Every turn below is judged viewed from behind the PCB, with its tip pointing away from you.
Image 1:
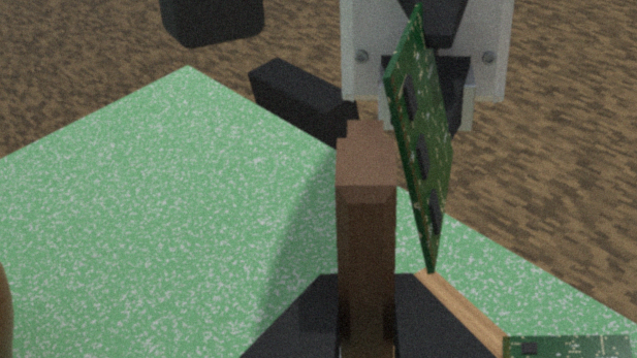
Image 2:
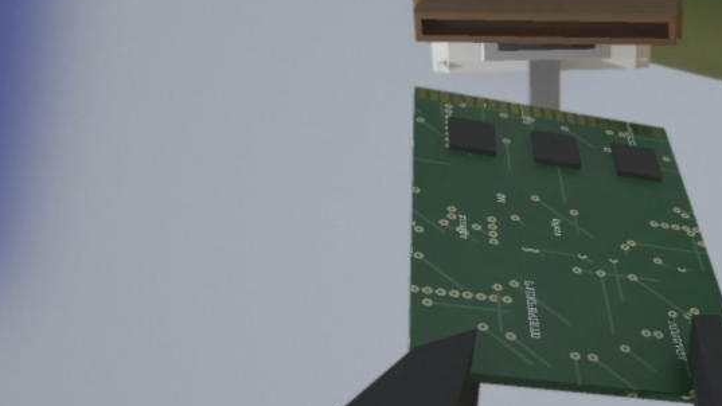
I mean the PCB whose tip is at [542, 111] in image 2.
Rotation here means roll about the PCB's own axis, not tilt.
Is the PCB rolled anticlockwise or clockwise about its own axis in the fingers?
Clockwise

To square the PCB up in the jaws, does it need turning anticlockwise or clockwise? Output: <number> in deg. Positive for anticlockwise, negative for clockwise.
14

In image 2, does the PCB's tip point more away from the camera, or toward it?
Away
